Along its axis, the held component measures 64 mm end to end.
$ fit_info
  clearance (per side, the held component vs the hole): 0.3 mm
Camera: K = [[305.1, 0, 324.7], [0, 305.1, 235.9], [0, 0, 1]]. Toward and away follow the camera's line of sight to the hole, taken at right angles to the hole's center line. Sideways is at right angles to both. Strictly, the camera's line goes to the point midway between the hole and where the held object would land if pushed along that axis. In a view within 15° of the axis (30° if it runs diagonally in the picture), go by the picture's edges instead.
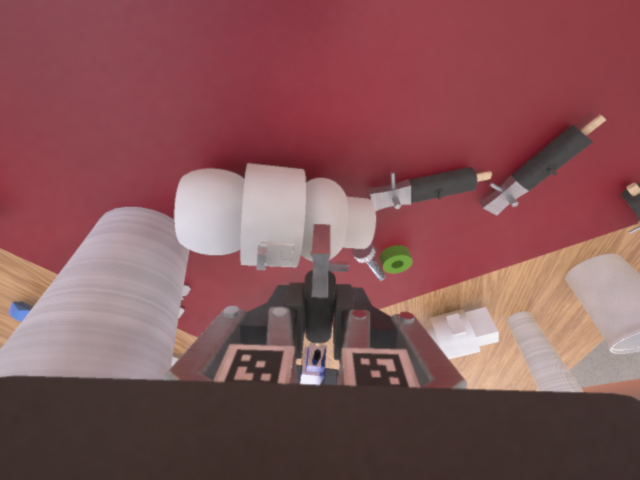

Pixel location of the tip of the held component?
(318, 341)
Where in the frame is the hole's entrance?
(317, 354)
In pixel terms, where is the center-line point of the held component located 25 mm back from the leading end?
(319, 310)
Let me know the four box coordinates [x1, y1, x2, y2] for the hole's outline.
[314, 349, 320, 360]
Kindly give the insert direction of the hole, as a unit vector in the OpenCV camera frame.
[-0.15, 0.60, 0.79]
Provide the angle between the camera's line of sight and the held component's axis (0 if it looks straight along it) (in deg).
28
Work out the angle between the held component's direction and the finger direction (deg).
66
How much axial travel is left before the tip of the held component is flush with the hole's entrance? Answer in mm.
17 mm
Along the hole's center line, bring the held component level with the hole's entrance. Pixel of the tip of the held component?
(313, 352)
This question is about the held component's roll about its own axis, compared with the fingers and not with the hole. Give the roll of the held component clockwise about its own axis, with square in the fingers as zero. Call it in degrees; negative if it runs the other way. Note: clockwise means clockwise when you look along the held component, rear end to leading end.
0
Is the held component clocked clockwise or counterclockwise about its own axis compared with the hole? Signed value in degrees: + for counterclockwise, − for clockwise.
2
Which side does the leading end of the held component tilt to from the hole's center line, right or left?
right
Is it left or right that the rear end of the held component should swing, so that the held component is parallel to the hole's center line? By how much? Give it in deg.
10° right
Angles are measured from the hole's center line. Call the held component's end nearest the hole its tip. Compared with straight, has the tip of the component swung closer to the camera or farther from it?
closer
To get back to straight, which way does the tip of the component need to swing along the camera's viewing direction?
Away from the camera
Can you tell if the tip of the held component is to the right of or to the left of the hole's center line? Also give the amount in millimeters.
2 mm left
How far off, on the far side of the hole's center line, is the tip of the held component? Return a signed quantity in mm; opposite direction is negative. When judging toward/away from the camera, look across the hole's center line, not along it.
0
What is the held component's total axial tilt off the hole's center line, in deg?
12
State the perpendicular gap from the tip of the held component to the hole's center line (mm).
2
